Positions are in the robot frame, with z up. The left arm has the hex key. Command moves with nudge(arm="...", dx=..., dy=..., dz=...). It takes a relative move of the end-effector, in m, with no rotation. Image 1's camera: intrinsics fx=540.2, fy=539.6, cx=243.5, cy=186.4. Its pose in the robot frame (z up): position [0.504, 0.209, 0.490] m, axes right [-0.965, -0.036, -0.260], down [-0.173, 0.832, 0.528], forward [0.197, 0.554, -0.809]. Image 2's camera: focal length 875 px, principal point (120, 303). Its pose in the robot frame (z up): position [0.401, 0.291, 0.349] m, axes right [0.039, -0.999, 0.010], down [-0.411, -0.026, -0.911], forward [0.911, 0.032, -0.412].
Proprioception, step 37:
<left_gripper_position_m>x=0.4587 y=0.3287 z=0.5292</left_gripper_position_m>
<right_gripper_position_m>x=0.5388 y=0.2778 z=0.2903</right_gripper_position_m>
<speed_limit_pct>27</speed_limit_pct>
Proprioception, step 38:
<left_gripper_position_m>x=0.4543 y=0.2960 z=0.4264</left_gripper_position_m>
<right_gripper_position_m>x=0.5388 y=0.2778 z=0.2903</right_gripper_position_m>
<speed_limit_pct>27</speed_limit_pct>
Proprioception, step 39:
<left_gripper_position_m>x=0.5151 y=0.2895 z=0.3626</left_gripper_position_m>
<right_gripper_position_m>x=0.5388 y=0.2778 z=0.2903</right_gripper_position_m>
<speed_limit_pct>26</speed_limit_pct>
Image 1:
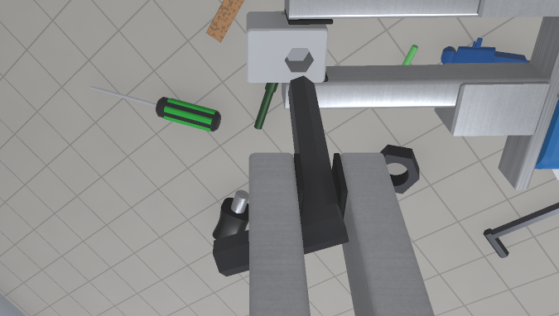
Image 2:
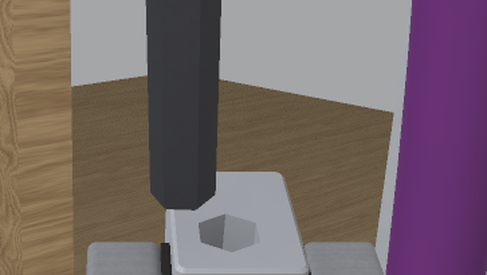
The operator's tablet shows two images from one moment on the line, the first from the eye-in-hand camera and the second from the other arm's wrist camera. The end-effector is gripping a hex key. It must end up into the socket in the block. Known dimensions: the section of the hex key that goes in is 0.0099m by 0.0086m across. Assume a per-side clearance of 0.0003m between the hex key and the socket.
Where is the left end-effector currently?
x=0.5151 y=0.2895 z=0.3626

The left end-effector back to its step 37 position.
nudge(arm="left", dx=-0.0564, dy=0.0392, dz=0.1666)

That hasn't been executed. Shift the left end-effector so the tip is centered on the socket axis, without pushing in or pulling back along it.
nudge(arm="left", dx=0.0007, dy=-0.0075, dz=0.0002)

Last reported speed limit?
26%
